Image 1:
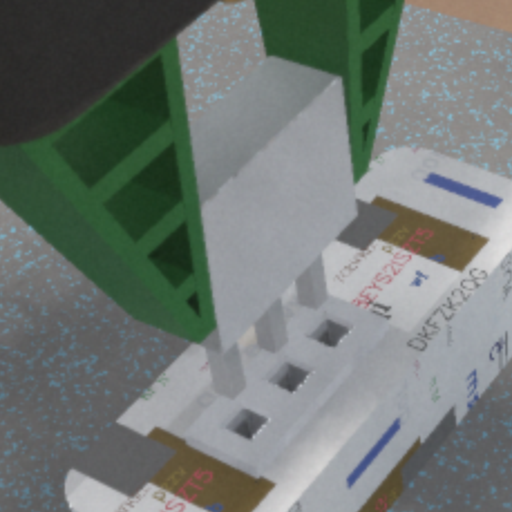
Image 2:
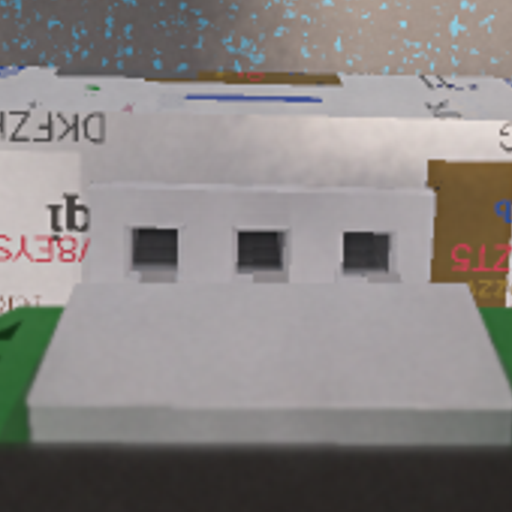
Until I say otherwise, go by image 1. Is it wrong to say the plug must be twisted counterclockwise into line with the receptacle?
Yes
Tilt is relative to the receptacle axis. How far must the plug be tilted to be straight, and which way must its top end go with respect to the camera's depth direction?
2 degrees, top end toward the camera
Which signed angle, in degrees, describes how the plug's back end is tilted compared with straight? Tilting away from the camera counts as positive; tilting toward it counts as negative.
+2°
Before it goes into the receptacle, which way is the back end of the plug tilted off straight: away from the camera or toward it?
The back end is tilted 2° away from the camera.
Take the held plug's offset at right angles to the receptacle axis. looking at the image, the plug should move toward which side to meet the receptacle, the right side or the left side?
the right side
